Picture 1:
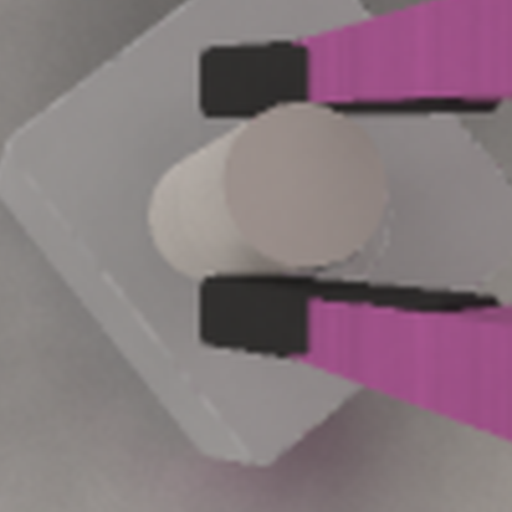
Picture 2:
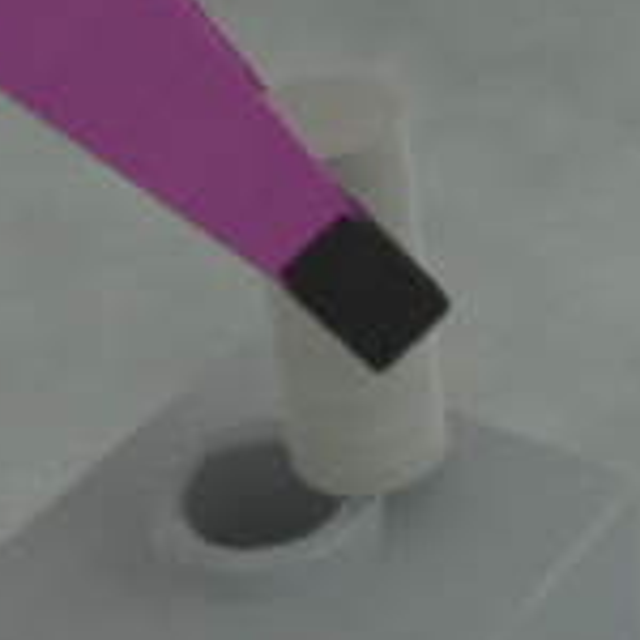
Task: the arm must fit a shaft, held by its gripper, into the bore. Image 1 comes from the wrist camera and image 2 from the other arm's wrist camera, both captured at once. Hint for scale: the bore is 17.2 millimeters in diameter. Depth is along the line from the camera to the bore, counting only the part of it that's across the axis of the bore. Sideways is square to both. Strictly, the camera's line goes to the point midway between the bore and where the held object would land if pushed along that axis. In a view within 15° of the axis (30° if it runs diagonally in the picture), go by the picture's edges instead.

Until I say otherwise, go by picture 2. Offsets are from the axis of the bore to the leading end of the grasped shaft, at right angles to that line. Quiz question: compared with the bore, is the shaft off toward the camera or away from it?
Away from it
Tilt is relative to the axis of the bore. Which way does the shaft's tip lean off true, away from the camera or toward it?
Toward
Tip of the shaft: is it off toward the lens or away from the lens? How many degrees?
Toward the lens, 3°
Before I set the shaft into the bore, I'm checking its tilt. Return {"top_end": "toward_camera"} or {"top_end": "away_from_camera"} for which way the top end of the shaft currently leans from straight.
{"top_end": "away_from_camera"}
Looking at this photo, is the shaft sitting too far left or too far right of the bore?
It's sitting too far right.
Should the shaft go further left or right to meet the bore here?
left
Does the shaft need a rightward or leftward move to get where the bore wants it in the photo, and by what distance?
Leftward, 12 mm
